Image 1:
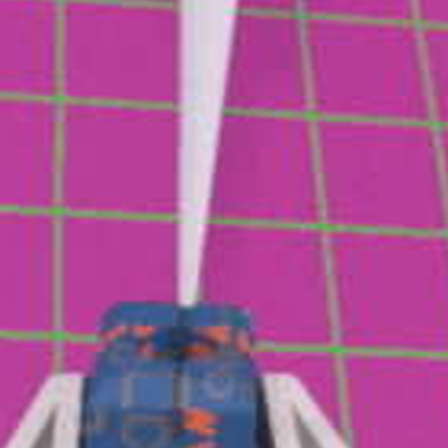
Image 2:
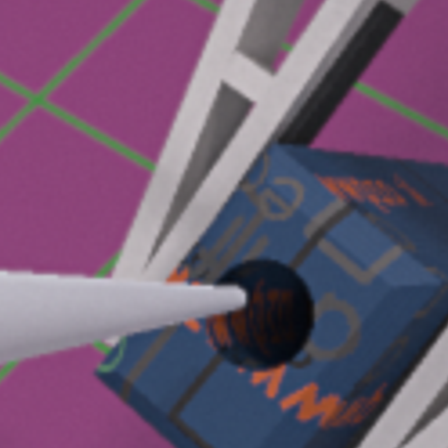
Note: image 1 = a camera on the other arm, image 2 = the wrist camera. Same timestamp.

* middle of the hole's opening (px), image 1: (177, 344)
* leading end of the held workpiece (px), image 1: (186, 303)
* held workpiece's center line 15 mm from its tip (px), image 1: (197, 153)
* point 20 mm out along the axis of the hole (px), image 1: (179, 150)
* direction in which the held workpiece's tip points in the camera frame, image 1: [-0.07, 0.99, 0.16]
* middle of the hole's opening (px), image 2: (259, 315)
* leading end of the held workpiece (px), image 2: (236, 298)
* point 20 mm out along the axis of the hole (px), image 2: (156, 320)
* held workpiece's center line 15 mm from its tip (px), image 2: (138, 306)
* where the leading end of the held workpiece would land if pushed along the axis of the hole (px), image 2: (258, 297)
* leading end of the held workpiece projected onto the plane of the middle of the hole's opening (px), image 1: (185, 348)
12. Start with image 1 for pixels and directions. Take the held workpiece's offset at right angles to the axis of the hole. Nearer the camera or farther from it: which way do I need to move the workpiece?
Farther from it.
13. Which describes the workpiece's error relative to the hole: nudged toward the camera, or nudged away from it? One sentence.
It's nudged toward the camera.
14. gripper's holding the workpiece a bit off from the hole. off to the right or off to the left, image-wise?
to the right
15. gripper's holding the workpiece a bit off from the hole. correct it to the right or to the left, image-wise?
to the left
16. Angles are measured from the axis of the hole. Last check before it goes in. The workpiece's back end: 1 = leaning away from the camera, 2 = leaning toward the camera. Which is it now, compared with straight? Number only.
1
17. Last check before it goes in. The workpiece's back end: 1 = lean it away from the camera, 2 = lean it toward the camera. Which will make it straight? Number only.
2
